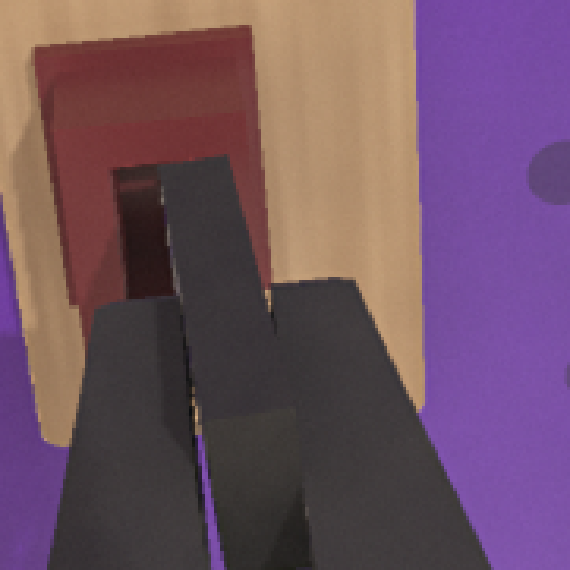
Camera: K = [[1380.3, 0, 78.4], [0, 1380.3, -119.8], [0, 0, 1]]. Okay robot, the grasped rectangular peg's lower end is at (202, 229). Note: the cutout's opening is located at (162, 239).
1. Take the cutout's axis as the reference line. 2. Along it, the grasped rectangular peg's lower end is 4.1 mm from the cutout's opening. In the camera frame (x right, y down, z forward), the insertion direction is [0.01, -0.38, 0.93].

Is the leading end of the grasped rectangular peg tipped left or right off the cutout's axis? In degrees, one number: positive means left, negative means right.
3.2
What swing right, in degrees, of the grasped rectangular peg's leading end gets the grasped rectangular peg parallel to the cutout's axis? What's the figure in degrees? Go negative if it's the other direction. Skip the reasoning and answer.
3.2
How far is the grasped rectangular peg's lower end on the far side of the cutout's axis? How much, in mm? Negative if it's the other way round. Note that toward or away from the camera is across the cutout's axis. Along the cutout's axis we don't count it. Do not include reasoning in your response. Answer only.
-3.8
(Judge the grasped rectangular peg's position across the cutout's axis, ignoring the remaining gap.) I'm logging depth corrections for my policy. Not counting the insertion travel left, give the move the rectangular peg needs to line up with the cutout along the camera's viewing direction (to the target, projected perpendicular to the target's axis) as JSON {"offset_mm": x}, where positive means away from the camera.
{"offset_mm": 3.8}
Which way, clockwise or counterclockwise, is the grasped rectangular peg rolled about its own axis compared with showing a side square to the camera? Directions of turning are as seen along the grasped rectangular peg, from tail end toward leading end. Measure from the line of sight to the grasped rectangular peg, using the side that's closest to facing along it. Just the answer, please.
clockwise
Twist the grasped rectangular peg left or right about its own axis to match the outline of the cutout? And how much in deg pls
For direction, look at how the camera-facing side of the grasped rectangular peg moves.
1.6° right
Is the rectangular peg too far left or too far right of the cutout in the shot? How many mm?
Right, 3.8 mm
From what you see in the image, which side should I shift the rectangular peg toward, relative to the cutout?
The left
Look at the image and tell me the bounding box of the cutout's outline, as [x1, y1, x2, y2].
[111, 162, 210, 313]
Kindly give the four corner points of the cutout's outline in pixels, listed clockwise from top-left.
(111, 170), (195, 162), (210, 306), (130, 313)
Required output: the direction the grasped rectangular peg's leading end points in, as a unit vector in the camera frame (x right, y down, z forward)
[-0.05, -0.37, 0.93]
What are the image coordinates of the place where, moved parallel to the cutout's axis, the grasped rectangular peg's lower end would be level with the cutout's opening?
(198, 203)
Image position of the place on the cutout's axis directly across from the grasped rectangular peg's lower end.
(164, 267)
